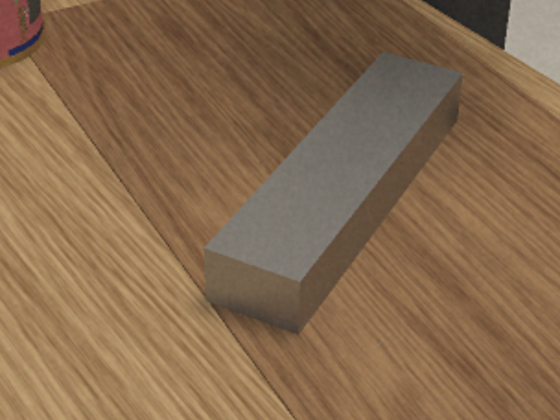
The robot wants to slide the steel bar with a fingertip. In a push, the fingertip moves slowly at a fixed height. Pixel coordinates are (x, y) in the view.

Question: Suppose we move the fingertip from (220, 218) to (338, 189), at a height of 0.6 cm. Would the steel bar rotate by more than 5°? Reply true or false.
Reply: true
